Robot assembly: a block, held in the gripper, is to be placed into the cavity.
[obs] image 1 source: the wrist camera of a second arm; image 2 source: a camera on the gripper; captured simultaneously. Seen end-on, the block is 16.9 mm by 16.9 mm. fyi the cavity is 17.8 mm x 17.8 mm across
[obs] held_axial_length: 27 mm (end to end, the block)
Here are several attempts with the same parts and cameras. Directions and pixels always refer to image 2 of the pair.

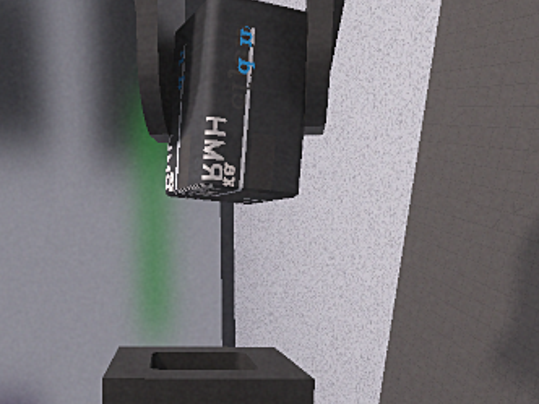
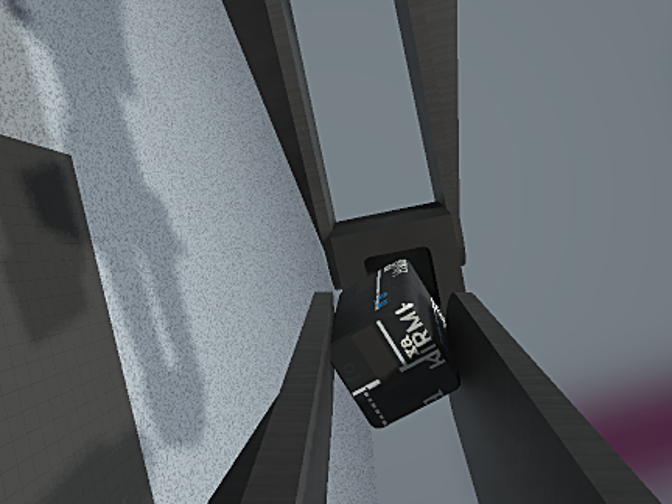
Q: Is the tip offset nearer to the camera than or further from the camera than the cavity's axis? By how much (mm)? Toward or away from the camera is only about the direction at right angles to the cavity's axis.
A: nearer, 4.4 mm

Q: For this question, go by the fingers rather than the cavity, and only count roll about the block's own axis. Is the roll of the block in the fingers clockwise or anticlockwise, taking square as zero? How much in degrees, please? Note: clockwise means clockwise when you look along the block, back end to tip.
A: anticlockwise, 32°

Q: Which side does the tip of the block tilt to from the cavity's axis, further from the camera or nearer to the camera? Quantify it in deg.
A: 0°

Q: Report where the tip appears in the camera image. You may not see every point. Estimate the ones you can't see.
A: [391, 308]

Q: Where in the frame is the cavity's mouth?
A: [402, 284]

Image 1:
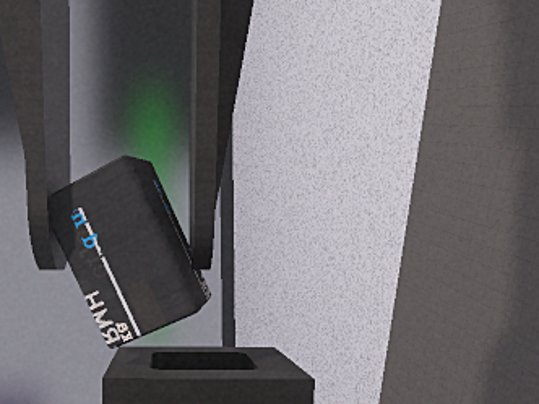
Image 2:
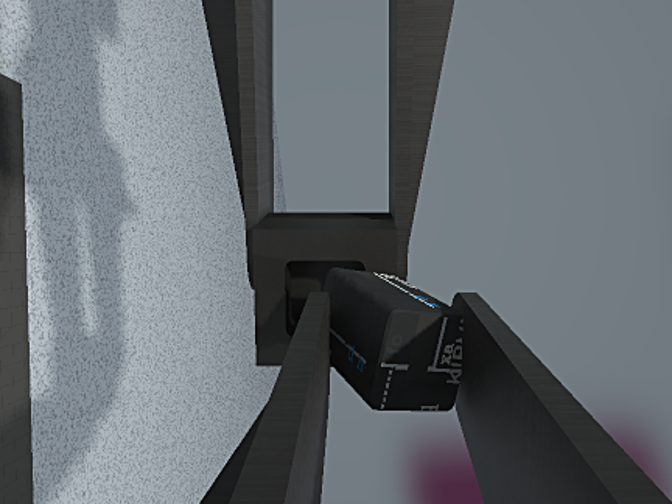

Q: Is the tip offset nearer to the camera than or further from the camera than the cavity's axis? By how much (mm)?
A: nearer, 0.6 mm

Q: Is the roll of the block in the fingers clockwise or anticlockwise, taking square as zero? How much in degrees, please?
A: clockwise, 14°

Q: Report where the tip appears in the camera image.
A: [355, 310]

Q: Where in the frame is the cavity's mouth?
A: [325, 299]

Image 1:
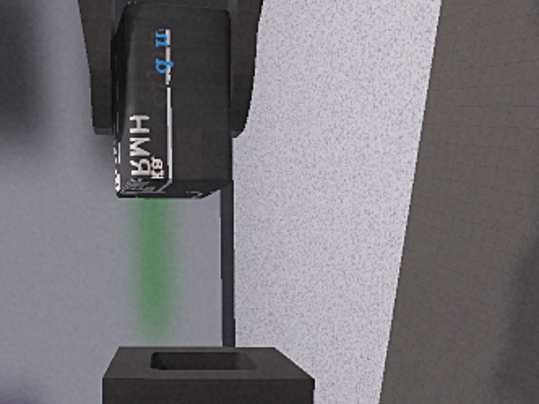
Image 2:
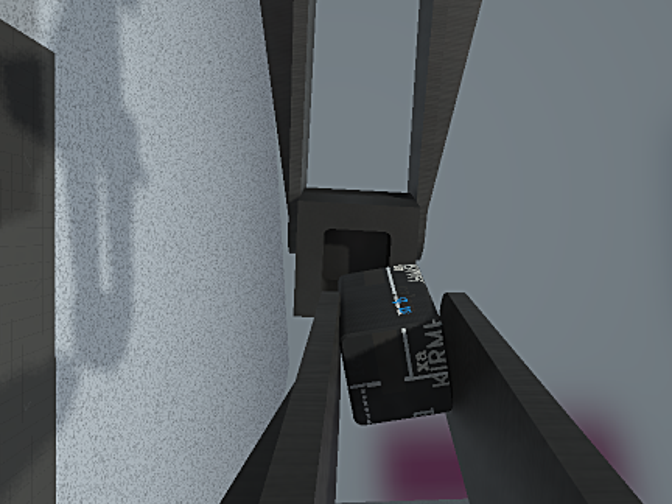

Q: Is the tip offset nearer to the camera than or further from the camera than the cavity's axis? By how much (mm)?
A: further, 0.8 mm

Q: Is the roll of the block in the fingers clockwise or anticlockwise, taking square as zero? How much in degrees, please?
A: anticlockwise, 10°

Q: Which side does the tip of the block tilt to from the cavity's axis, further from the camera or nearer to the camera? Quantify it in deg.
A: nearer, 3°

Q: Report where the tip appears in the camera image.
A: [383, 305]

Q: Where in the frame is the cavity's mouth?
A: [355, 263]
